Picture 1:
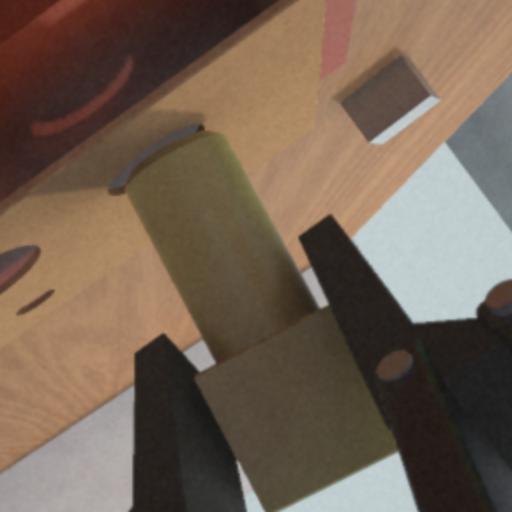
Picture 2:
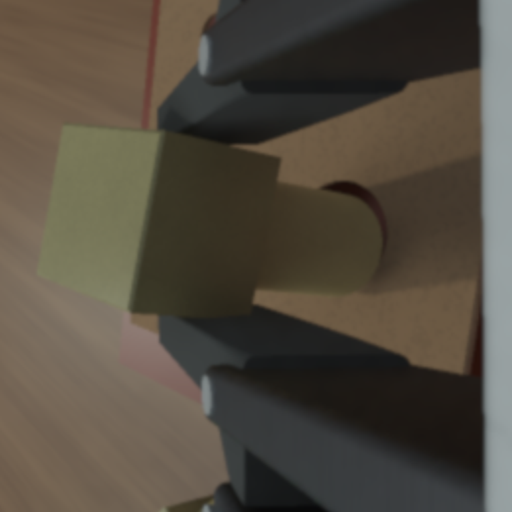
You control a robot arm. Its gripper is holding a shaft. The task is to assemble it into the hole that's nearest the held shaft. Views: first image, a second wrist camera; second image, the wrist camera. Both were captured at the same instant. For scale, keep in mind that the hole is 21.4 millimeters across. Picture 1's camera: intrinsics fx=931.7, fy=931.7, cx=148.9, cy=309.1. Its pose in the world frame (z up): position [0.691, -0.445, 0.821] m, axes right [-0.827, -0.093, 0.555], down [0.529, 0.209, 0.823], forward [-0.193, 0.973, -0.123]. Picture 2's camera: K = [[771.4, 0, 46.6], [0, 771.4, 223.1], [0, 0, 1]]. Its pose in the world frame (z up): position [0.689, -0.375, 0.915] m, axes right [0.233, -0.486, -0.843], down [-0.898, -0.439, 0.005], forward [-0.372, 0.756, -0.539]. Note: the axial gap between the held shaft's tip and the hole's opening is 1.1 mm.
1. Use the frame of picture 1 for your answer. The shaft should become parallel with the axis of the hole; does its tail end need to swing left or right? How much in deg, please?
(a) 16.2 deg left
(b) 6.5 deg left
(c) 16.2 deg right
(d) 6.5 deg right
d
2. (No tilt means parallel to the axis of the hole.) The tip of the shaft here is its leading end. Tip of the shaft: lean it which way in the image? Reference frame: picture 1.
Left
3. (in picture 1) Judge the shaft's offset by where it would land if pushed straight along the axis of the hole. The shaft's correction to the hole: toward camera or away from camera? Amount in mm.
Away from camera, 1.6 mm.
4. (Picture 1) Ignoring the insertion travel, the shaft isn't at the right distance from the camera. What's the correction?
Move it farther from the camera.
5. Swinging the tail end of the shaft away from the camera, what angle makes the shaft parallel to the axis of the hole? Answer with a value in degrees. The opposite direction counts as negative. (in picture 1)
-1.0
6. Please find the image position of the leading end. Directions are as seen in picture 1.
[170, 155]
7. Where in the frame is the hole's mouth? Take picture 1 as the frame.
[156, 161]
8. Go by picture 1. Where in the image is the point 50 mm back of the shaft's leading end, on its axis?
[303, 402]
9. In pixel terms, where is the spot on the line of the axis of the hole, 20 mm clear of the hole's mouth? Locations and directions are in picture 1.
[218, 250]
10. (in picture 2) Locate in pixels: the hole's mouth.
[340, 231]
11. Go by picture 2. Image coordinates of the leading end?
[341, 246]
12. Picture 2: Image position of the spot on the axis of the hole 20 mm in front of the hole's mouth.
[273, 233]
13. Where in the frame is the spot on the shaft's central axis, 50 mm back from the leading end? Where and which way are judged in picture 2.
[154, 218]
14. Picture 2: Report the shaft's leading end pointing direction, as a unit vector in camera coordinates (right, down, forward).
[0.84, 0.11, 0.54]
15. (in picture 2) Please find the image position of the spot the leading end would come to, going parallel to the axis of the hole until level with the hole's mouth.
[345, 246]
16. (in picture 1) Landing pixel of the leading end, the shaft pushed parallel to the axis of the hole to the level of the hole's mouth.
[167, 150]
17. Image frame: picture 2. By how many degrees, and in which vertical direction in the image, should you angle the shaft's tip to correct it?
6.5° up
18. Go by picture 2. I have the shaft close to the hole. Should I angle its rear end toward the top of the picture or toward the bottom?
Bottom
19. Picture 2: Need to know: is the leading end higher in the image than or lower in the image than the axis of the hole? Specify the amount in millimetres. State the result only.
Lower, 3.0 mm
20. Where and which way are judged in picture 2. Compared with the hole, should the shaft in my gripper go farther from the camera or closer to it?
It should go farther from the camera.
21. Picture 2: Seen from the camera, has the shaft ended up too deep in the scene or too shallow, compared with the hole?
Too shallow
